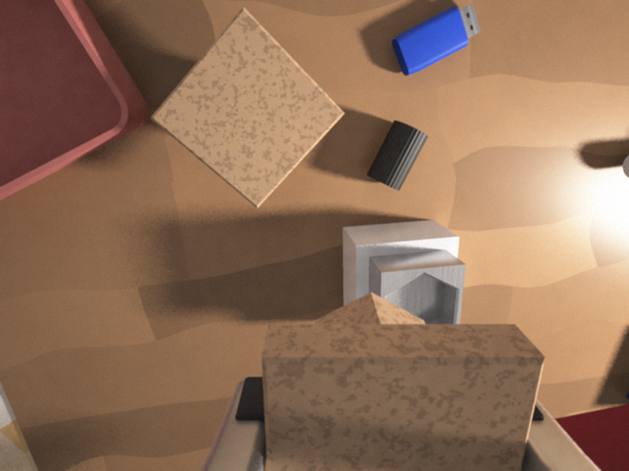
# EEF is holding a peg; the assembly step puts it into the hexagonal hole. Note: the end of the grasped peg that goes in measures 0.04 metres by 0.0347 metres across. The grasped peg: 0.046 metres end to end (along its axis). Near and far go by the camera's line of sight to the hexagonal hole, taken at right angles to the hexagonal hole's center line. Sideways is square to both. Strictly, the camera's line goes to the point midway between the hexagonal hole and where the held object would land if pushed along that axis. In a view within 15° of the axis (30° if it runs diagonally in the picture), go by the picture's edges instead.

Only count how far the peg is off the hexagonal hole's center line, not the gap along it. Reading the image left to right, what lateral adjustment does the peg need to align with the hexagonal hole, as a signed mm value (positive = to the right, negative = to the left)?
+25.1 mm
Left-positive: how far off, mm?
25.1 mm
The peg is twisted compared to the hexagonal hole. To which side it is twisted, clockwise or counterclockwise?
Clockwise
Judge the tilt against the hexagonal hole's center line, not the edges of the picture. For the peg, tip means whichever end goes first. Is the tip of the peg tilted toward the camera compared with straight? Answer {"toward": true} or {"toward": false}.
{"toward": false}
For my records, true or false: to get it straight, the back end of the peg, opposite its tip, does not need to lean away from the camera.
False
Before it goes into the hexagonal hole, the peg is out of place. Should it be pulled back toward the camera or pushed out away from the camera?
Pushed out
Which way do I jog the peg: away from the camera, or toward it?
away
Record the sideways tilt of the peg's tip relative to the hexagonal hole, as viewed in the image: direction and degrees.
Right, 7.2°
